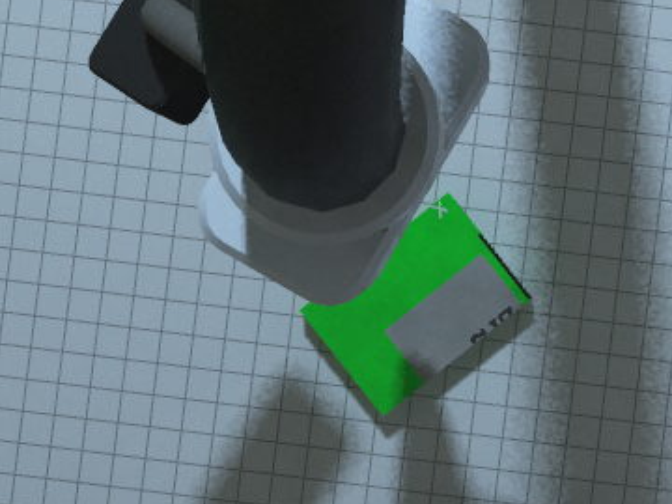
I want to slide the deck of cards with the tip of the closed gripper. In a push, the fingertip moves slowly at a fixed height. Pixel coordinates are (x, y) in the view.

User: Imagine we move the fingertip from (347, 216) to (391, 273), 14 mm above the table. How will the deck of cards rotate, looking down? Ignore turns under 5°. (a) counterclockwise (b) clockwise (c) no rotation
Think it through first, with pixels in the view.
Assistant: In the view, it goes mostly down.
The center of mass is at (416, 302).
The push's line passes through the center of mass.
Pushing down, through the center of mass, slides it with almost no turn.
Answer: c
